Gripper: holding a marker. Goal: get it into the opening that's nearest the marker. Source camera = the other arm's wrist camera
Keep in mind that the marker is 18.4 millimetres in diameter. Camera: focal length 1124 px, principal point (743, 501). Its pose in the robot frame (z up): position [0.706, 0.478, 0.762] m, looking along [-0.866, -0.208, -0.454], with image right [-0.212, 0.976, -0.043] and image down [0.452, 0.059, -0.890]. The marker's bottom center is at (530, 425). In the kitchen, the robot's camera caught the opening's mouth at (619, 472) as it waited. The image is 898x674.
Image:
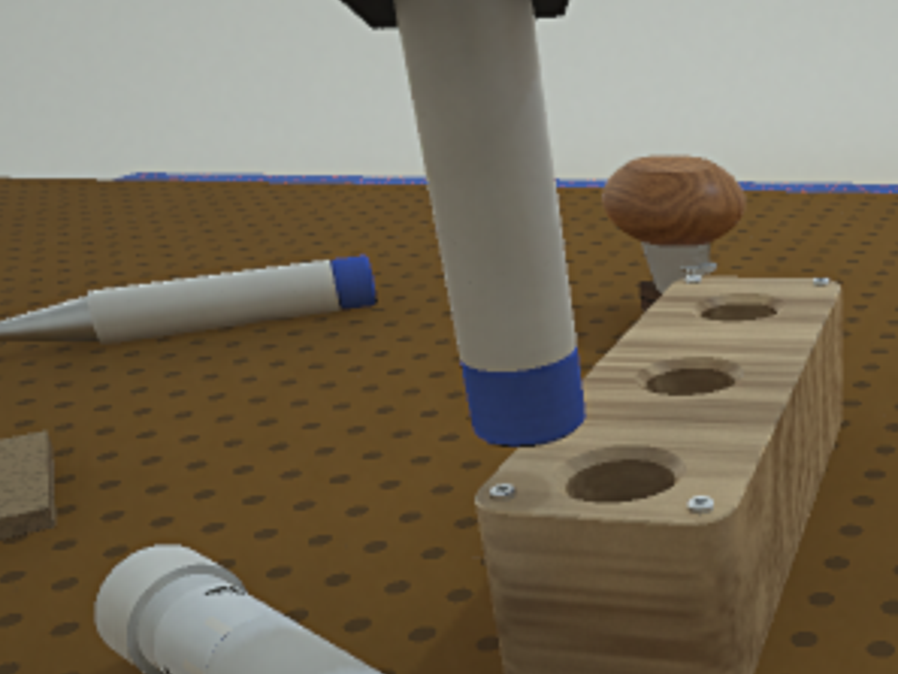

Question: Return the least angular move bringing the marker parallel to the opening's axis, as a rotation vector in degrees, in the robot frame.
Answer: [0, -2, 0]
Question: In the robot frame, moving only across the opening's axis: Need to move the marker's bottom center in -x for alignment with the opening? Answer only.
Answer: yes
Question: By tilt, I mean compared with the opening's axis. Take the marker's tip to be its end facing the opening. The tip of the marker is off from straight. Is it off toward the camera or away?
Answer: away
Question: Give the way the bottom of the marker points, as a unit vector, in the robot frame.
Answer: [-0.04, 0.00, -1.00]
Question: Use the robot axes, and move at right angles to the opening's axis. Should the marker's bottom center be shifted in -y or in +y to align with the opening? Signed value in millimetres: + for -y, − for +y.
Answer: -12.5
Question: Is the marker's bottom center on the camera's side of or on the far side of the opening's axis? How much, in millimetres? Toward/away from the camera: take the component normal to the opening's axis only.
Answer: 0.5 mm to the camera's side
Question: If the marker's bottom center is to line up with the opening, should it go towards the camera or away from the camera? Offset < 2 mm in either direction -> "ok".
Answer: ok
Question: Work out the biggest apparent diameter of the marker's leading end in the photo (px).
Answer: 101
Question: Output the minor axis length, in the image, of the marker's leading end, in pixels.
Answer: 41
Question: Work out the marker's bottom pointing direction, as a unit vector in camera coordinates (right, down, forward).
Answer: [0.05, 0.87, 0.49]
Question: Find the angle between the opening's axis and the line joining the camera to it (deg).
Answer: 64.9
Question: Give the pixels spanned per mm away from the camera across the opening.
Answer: 2.5
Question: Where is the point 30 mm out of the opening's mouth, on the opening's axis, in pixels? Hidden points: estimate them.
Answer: (602, 302)
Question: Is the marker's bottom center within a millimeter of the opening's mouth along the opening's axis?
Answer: no
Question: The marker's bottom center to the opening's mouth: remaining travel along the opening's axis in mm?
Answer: 10.6 mm
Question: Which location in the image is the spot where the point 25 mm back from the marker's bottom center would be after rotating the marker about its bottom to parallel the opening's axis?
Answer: (509, 276)
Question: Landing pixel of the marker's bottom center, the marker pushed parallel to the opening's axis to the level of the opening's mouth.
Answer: (538, 483)
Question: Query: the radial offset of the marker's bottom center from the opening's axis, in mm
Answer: 13.8
